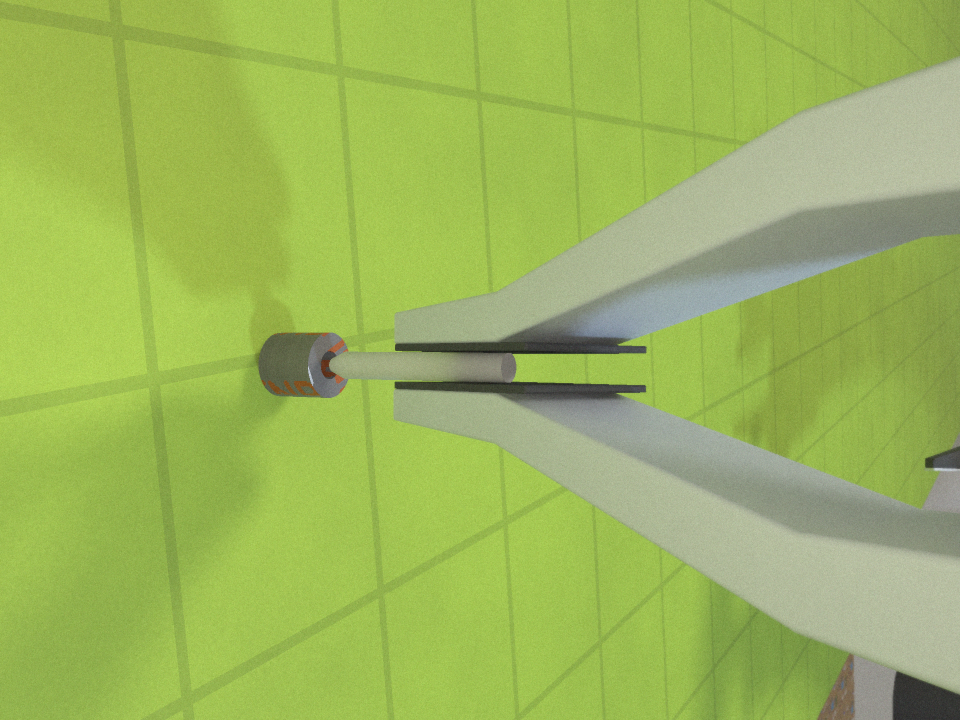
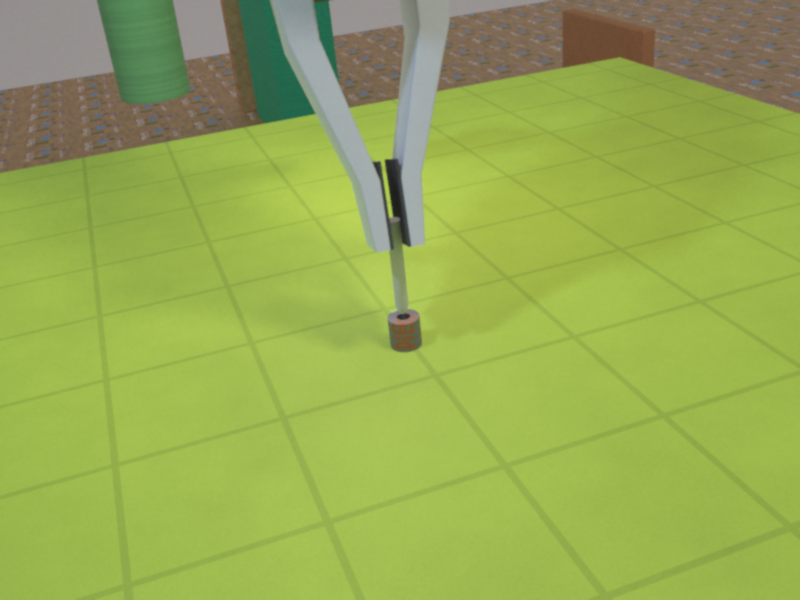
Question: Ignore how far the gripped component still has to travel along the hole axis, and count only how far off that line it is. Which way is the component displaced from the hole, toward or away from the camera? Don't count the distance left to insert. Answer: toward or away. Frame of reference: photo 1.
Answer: toward
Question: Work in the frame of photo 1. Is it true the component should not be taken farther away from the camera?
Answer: No
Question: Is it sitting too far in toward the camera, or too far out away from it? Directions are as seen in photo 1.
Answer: Too far in toward the camera
